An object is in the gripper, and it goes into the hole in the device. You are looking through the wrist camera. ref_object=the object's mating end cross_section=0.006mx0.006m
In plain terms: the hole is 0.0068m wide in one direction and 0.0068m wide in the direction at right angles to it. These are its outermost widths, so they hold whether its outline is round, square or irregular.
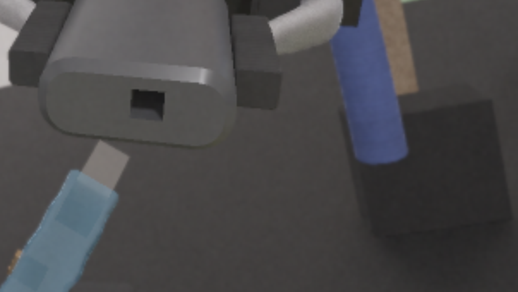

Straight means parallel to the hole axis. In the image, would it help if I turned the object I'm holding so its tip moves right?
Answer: No
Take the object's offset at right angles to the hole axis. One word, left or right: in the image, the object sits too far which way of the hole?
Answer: left
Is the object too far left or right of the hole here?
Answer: left
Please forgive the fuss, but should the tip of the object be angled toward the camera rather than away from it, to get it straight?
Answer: No
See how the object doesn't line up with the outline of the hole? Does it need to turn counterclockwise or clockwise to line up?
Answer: counterclockwise
